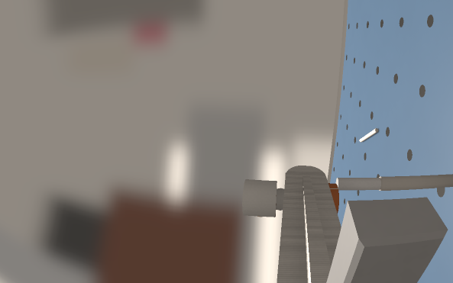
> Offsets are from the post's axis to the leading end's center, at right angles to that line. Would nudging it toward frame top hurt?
No

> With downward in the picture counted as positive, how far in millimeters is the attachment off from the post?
+7.7 mm

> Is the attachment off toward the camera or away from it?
toward

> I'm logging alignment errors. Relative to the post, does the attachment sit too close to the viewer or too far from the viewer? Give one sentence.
It sits too close to the viewer.
